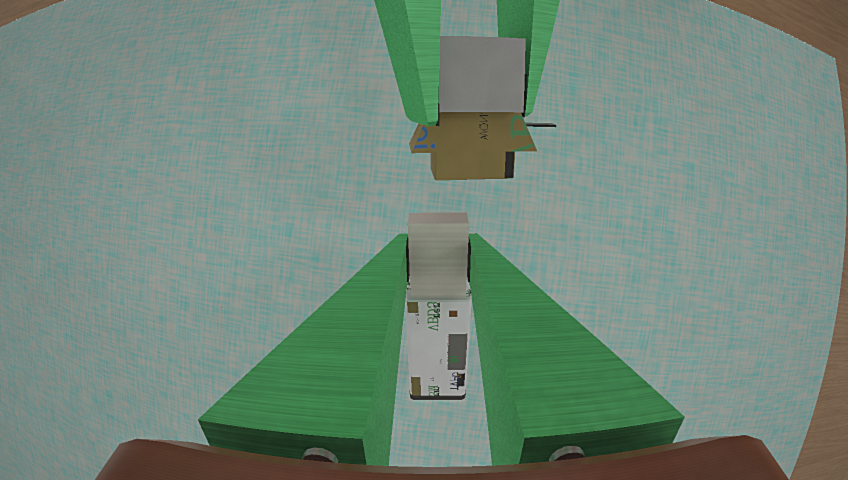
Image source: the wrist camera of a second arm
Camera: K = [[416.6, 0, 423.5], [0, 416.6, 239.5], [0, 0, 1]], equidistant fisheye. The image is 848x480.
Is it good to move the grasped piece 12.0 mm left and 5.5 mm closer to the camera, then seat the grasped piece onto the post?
No. Tilt the grasped piece's back end 2.7° closer to the camera, pivoting on its leading end. Twist it 6.0° clockwise, as seen from its back end. Then make that move, and push it straight on.

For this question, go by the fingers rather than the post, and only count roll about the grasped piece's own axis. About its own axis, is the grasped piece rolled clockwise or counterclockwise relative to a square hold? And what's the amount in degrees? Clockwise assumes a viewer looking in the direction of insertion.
Clockwise, 25.6°
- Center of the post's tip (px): (438, 217)
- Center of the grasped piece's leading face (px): (471, 173)
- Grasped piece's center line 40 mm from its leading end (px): (472, 64)
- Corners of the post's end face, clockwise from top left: (409, 212), (467, 212), (468, 223), (407, 223)
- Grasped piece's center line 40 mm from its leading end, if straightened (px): (473, 64)
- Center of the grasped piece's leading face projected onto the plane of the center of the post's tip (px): (469, 212)
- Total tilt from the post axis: 2.7°
